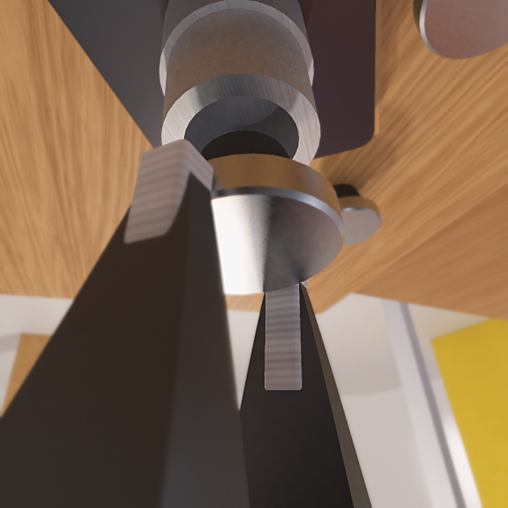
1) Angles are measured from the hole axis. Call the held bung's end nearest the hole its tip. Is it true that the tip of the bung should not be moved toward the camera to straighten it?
No
